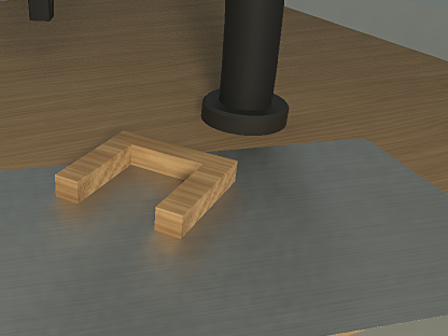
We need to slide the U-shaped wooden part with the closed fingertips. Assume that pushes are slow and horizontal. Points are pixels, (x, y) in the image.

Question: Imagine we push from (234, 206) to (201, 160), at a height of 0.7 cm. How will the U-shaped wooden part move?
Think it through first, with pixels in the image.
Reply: In the image, it goes mostly up.
The center of mass is at (154, 173).
The push's line passes right of the center of mass.
Pushing up, right of the center of mass, turns it counterclockwise.
Answer: It slides, and turns counterclockwise by about 25° (seen from above).
